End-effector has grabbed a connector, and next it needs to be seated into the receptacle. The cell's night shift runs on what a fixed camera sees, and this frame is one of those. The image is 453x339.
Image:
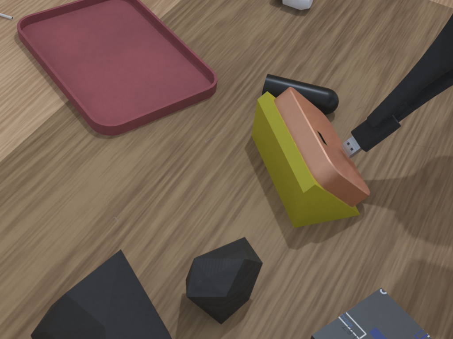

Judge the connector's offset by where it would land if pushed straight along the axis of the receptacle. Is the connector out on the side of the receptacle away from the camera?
Yes
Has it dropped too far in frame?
Yes
